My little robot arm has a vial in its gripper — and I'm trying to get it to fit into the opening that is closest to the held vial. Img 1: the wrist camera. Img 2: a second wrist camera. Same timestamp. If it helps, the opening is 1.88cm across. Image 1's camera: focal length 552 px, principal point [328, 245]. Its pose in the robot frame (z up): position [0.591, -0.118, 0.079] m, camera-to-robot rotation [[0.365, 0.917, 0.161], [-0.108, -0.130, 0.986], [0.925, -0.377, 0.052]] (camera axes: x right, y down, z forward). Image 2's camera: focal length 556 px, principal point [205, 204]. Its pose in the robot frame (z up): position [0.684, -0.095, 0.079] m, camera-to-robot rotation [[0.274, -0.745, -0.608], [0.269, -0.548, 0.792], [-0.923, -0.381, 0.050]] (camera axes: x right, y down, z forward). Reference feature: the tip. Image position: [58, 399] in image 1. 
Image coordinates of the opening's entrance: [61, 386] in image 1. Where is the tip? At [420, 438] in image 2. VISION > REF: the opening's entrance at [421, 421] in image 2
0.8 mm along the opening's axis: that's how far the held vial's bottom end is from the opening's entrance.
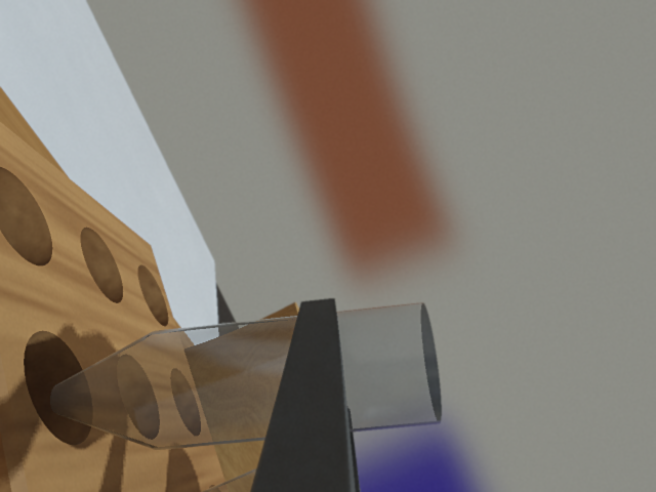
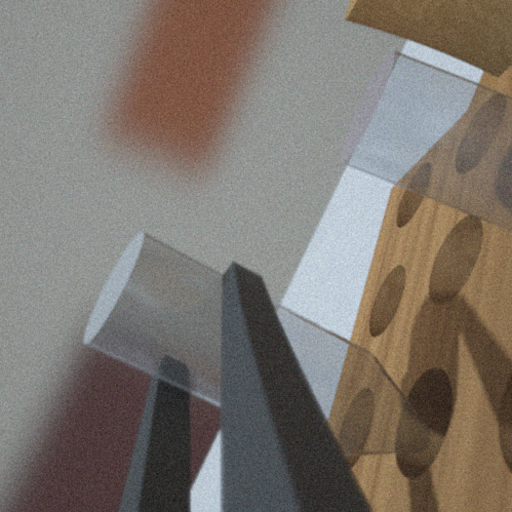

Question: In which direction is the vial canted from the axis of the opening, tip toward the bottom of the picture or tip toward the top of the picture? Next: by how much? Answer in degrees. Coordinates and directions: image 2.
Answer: 3° down
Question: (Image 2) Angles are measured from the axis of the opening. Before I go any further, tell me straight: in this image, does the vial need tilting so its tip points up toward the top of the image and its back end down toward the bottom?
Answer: Yes
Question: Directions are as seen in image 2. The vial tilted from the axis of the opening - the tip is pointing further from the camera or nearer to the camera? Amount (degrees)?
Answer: 17° further
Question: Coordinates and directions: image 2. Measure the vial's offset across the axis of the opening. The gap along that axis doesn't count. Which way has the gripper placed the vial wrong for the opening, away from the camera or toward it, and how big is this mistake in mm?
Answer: Toward the camera, 3.2 mm.
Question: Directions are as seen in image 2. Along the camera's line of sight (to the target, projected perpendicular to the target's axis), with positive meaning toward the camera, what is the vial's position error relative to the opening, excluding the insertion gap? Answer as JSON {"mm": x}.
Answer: {"mm": 3.2}
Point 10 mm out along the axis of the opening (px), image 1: [121, 361]
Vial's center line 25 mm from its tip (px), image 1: [221, 382]
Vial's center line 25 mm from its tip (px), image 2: [294, 375]
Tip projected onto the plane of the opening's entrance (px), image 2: [425, 440]
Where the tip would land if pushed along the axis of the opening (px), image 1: [53, 401]
